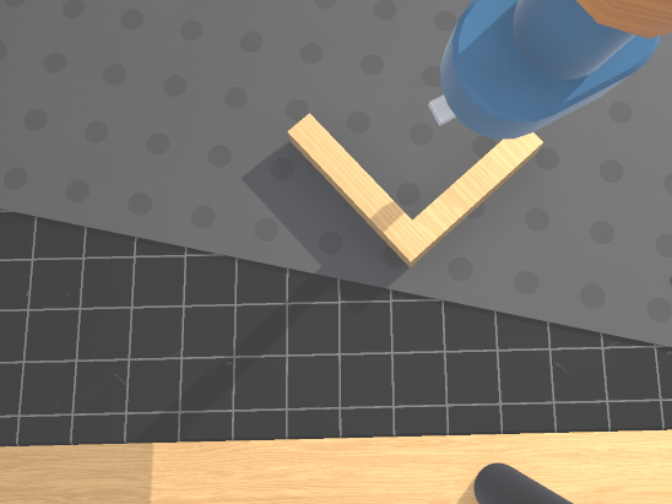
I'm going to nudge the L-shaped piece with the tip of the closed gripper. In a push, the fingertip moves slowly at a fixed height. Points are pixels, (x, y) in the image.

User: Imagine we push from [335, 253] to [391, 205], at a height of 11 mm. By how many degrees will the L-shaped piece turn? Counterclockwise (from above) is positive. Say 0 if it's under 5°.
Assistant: 0
